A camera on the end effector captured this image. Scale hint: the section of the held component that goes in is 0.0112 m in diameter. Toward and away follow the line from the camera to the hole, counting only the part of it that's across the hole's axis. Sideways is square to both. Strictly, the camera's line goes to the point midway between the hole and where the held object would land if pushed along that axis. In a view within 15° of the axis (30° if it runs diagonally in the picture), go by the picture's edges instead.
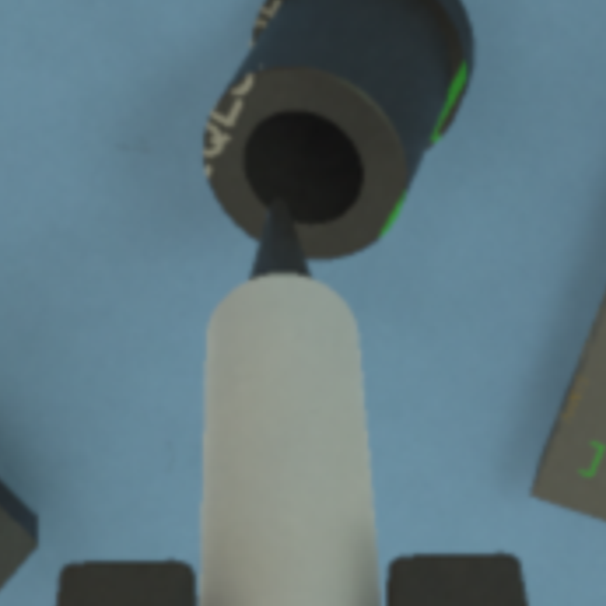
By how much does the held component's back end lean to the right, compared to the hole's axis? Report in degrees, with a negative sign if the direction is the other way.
14
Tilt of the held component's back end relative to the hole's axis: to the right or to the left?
Right
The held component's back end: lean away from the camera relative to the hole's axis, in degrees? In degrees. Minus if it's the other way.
-7
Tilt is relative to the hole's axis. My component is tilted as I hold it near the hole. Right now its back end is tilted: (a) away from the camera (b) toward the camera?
b
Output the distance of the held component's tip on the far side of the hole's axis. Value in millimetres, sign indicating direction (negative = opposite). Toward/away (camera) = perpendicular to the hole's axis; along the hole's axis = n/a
0.3
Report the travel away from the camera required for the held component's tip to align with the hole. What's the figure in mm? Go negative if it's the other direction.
-0.3
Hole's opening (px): [303, 168]
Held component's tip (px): [278, 206]
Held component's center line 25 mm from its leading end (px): [281, 313]
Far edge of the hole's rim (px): [278, 215]
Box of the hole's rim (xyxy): [242, 110, 364, 224]
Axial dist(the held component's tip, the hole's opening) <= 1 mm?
No
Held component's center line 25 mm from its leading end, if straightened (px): [222, 310]
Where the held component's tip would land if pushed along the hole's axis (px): [298, 168]
